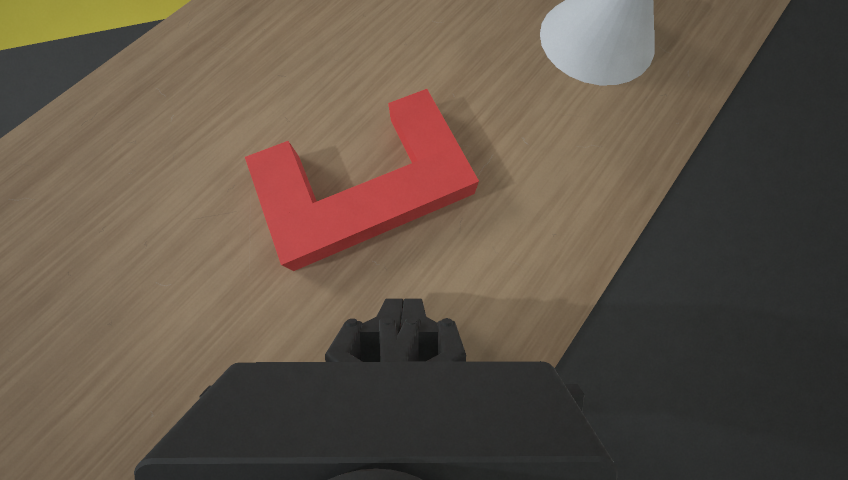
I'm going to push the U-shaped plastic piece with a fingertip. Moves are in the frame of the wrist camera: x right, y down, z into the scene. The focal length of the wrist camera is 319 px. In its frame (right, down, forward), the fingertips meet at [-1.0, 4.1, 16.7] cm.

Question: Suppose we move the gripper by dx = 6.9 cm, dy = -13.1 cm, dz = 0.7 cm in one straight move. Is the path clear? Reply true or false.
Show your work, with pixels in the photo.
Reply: Path of the gripper's tip: [403, 319] to [531, 75]
Height above the table: 1.0 cm to 4.2 cm
Nothing is in the way.
Answer: true

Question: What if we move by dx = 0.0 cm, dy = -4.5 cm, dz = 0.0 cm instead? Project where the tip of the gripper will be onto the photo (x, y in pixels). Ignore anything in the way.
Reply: [403, 233]
